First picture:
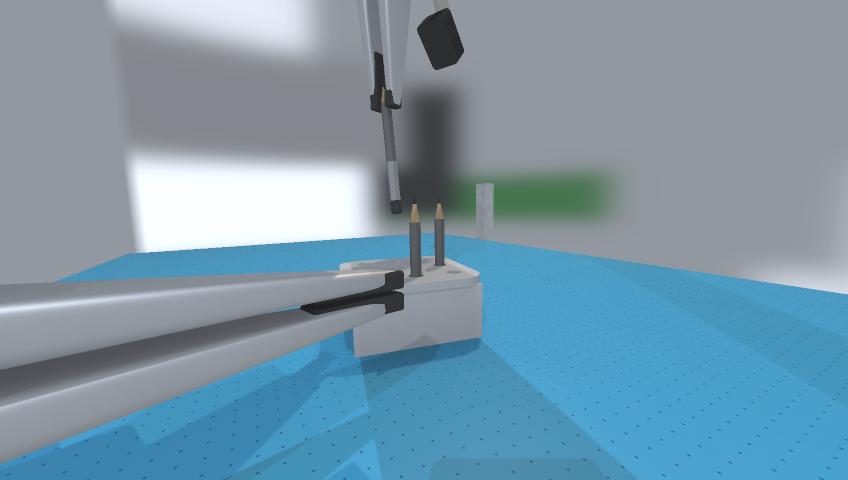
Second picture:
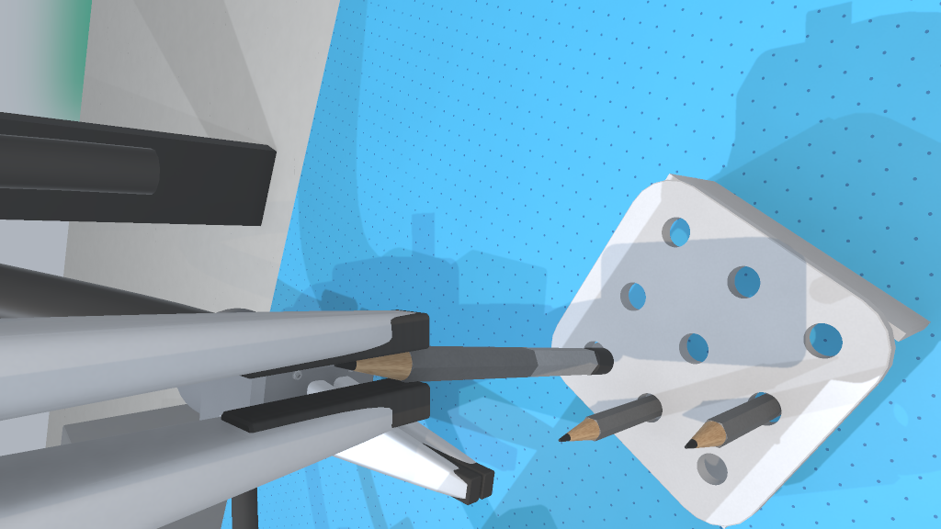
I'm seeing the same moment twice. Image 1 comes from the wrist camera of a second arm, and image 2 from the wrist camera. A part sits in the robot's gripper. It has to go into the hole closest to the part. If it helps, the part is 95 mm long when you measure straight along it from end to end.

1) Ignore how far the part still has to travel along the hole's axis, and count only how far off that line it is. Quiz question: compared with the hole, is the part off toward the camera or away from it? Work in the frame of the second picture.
Away from it
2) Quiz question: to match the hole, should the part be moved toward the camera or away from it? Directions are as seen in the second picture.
Toward it
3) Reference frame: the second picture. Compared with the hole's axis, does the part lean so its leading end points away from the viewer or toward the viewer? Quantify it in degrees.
away, 4°
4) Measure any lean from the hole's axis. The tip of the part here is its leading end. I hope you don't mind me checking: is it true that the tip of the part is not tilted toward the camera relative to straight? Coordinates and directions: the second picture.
Yes
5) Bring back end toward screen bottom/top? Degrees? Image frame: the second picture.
Toward screen bottom, 6°
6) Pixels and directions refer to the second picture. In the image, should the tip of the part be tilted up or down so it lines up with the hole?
up
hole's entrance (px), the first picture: (405, 267)
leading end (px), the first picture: (396, 213)
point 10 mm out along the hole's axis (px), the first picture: (405, 254)
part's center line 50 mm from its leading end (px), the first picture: (389, 144)
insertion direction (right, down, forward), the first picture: [0.02, 0.99, 0.12]
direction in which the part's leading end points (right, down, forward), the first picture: [0.10, 0.99, 0.02]
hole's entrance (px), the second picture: (693, 348)
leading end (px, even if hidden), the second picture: (603, 361)
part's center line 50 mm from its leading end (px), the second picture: (494, 362)
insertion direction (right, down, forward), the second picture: [0.70, -0.02, 0.71]
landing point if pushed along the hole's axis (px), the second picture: (670, 345)
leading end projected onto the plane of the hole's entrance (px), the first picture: (398, 269)
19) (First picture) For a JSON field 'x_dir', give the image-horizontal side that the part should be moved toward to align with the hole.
right
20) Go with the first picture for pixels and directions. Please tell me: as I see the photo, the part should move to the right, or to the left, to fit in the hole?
To the right
